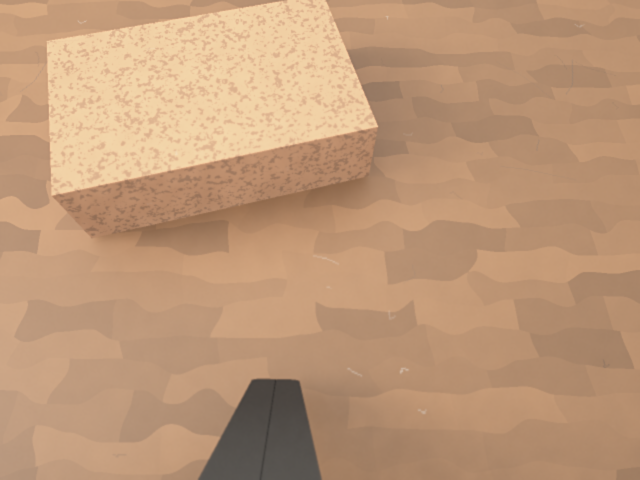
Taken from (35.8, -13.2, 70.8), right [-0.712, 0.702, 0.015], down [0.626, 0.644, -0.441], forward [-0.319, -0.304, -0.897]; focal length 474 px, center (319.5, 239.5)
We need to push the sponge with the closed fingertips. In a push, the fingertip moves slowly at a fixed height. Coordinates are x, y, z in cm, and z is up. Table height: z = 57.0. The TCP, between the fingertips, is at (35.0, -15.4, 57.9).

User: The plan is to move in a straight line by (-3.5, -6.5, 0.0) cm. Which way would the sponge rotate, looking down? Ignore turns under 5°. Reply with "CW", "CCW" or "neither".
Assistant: neither

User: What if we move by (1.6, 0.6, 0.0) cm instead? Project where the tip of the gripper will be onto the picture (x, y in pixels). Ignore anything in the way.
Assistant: (245, 446)

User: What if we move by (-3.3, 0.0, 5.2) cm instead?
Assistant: (386, 211)

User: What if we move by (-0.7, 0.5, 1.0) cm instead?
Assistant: (305, 371)

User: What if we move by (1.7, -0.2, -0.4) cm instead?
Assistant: (225, 429)
